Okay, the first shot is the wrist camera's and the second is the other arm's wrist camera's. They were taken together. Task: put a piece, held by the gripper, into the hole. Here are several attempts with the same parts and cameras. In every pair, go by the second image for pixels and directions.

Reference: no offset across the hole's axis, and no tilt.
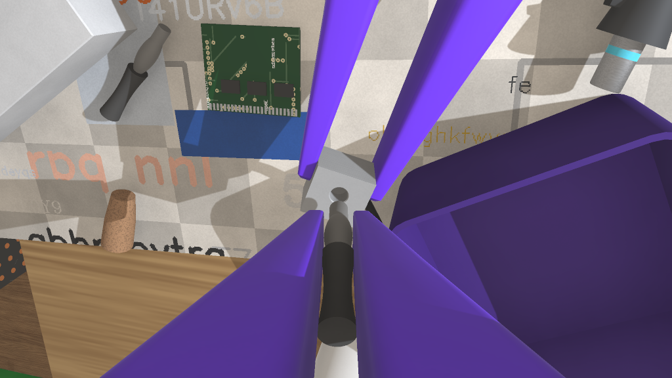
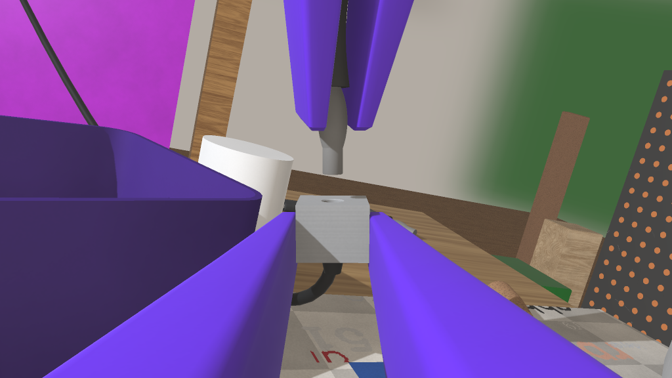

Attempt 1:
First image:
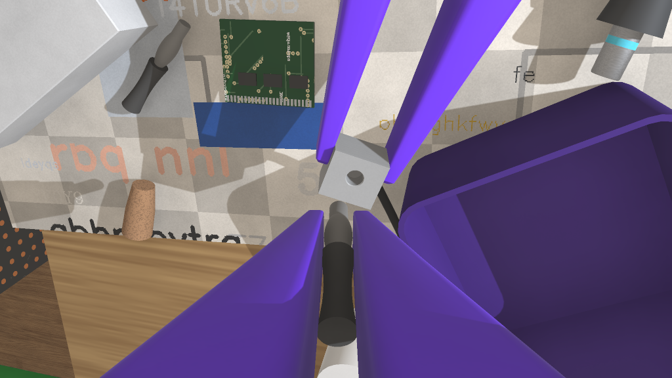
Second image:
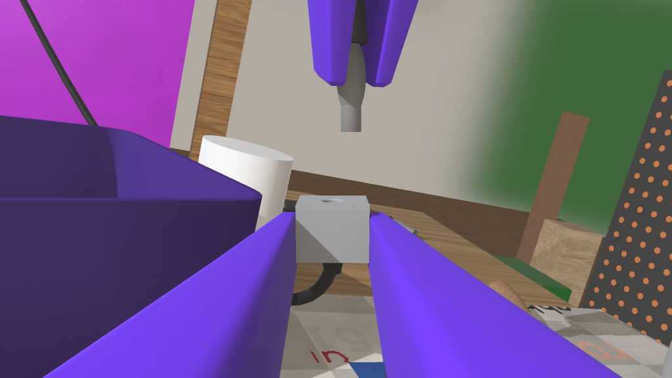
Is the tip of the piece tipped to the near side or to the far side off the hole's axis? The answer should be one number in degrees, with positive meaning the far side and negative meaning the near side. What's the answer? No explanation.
0
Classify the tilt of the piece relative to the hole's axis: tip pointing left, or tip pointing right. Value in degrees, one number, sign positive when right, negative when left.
0
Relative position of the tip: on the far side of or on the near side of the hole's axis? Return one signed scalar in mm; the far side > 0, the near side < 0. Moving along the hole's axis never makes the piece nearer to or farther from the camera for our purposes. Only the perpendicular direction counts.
+2.1
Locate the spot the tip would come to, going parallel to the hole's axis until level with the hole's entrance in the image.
(350, 199)

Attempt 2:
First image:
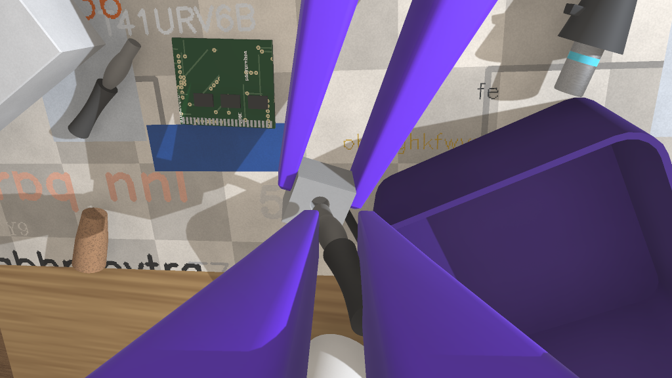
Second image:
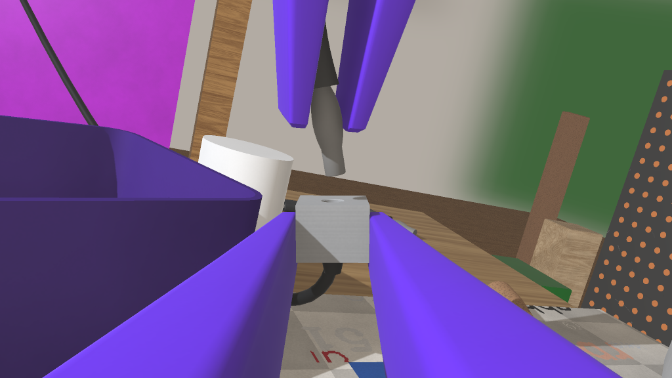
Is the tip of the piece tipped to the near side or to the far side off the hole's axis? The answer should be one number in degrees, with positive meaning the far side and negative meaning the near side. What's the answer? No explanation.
+6
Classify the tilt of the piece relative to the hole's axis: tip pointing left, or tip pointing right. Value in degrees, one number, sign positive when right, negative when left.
+9
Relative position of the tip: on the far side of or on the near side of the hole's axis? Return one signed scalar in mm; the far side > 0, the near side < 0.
-2.6
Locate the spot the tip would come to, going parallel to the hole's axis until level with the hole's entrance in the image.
(335, 201)

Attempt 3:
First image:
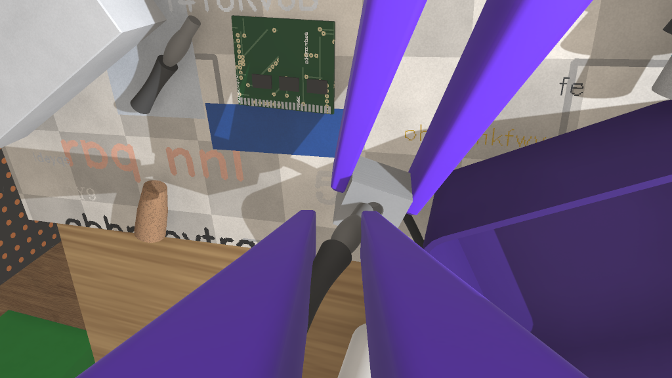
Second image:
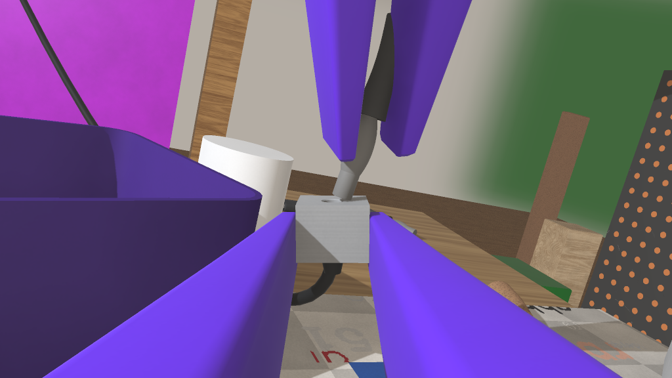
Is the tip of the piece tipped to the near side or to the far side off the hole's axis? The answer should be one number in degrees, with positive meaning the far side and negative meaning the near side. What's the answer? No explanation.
-1
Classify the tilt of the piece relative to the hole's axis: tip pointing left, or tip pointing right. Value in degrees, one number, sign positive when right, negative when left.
-19
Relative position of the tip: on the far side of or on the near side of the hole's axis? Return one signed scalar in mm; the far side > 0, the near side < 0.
+0.3
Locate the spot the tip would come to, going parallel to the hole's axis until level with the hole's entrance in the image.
(341, 200)

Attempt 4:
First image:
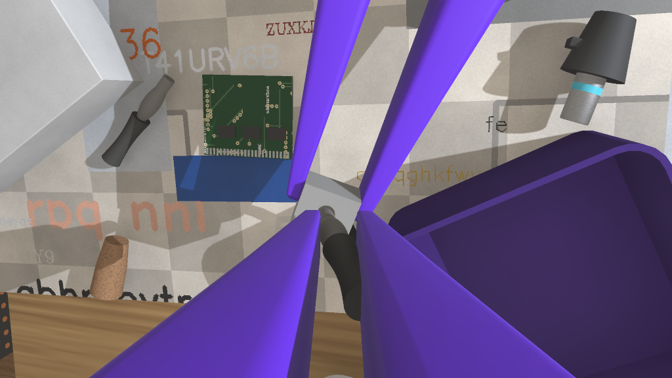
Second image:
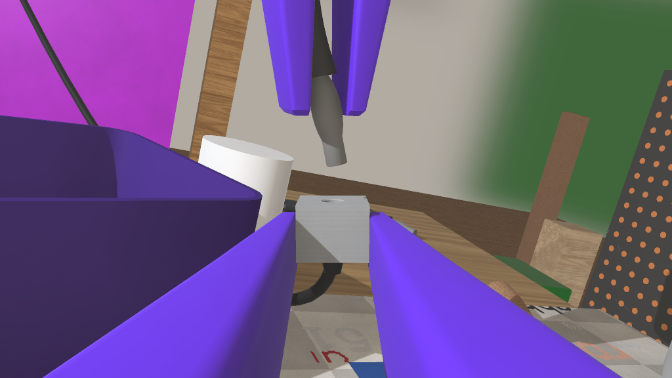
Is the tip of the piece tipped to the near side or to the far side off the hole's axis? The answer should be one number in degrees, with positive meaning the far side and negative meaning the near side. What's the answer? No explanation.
+4
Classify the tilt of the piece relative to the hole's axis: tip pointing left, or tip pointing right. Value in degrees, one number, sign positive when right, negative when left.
+11
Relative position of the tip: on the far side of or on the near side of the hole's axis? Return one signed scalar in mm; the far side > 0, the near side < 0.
-3.8
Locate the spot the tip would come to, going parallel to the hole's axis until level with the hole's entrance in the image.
(336, 202)
